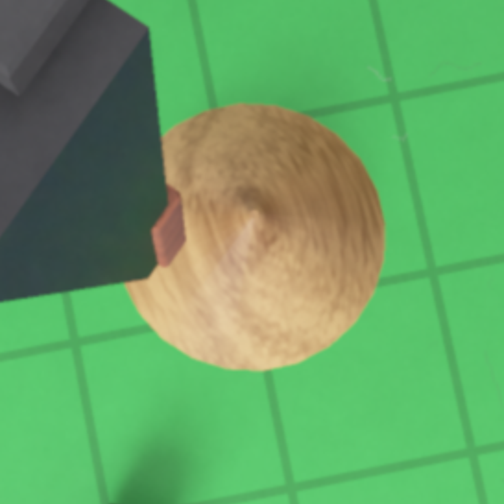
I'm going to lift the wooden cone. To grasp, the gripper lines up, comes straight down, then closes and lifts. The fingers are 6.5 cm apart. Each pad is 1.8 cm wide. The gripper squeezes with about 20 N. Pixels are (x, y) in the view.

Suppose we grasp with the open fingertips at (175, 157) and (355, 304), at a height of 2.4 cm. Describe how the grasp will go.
It slips out of the fingers as they lift.
